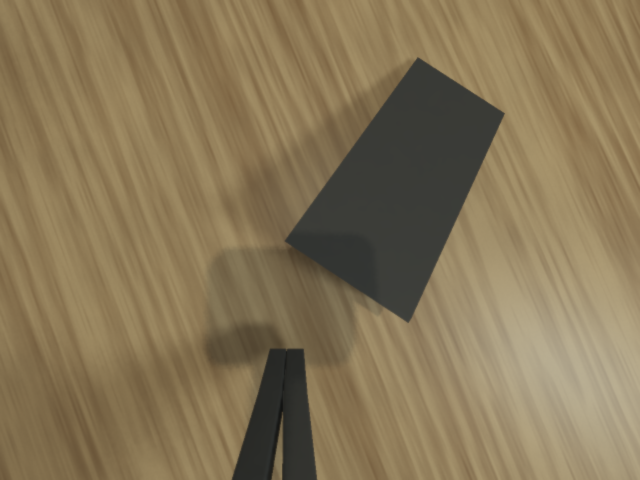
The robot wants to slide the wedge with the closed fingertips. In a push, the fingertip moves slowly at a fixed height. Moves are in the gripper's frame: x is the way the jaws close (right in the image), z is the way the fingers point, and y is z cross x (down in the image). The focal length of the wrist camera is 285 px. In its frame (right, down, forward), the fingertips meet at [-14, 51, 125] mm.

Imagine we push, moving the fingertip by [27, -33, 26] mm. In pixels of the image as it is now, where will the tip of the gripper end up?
[349, 260]

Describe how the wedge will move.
It slides along with almost no turn.
